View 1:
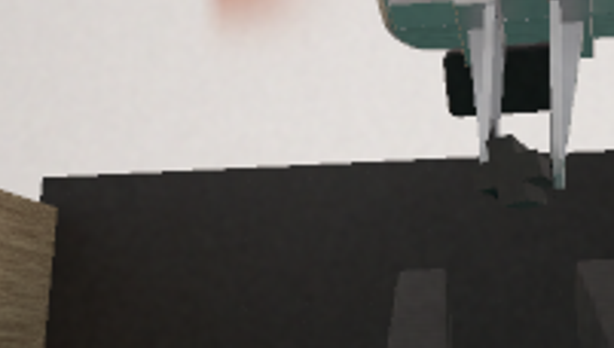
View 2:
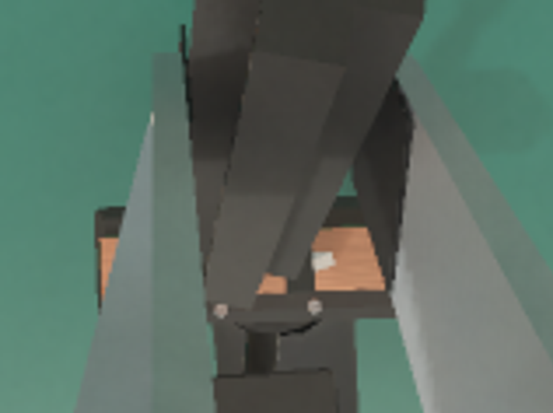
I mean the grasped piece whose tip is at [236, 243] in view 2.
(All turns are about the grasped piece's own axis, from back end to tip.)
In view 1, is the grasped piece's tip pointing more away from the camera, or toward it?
toward
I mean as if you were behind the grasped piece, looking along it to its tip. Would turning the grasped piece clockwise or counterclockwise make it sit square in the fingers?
counterclockwise
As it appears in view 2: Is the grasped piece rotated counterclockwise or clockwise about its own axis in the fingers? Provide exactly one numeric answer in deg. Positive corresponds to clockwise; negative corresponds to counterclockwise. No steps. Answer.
11
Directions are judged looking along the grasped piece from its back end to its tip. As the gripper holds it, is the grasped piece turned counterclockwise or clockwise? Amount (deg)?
clockwise, 11 degrees
